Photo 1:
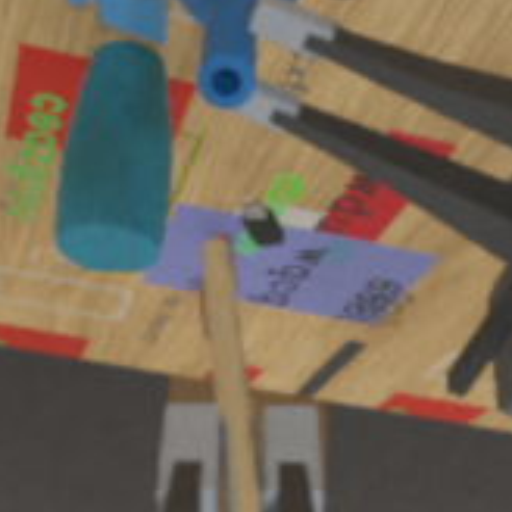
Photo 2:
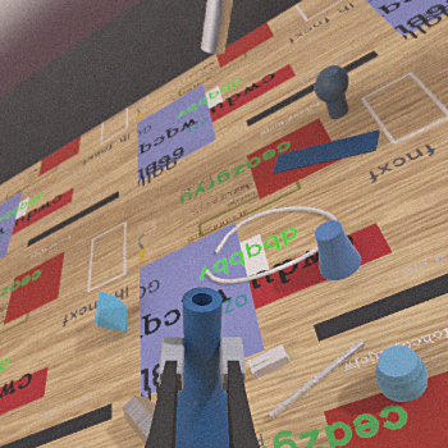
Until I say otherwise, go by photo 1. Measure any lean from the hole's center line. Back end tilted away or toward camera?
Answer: toward
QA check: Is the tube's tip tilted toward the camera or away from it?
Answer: The tip is tilted 8° away from the camera.
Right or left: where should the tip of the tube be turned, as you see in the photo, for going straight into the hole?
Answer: right
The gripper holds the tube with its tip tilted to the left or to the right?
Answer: The tip is tilted to the left.
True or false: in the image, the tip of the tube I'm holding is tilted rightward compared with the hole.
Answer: False
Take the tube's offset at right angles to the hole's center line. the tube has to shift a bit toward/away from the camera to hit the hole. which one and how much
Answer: away, 2 mm
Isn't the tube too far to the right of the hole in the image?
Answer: Yes
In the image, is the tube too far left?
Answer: No
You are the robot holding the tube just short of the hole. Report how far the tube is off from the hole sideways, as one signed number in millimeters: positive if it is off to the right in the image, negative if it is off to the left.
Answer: +1 mm
